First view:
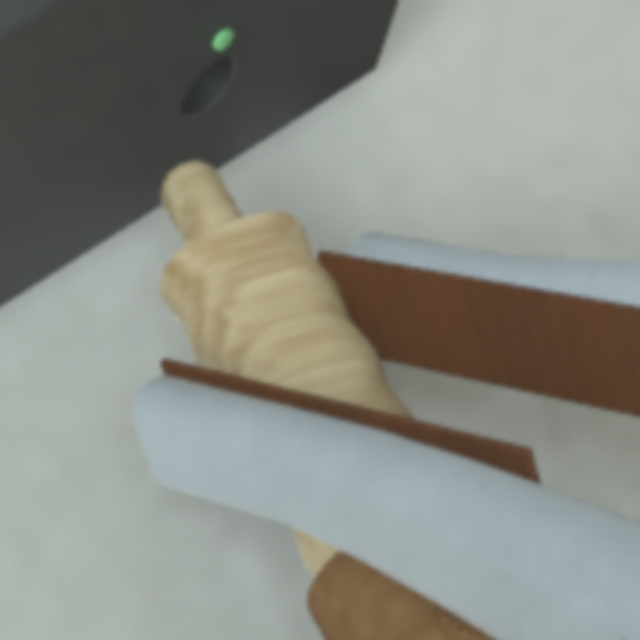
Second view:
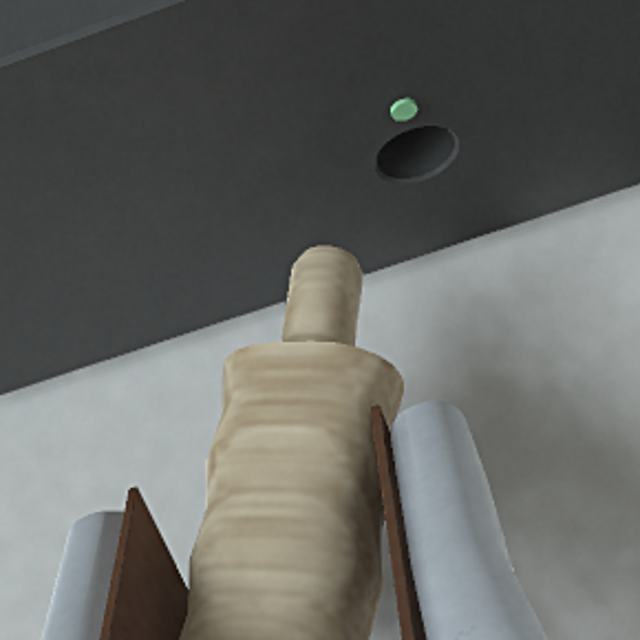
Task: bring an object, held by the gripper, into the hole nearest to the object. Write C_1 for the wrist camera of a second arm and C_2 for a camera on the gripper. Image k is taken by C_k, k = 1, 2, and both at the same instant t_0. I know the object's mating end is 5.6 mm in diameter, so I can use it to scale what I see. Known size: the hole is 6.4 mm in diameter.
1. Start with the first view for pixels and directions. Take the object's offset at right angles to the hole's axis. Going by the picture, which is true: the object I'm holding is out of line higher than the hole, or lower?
lower

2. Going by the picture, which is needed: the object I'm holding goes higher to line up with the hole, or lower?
higher

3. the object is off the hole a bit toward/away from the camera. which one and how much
toward, 5.2 mm

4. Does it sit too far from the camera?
No.

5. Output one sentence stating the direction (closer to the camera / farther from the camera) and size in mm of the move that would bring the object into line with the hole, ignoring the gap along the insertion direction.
Move it 5.2 mm farther from the camera.

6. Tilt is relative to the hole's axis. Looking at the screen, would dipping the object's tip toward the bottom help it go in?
Yes

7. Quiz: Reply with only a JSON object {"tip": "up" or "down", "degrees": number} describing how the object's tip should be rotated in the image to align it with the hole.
{"tip": "down", "degrees": 14}

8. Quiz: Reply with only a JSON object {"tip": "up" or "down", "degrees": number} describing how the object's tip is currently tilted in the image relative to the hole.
{"tip": "up", "degrees": 14}

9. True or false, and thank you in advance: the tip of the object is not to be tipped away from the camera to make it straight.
True
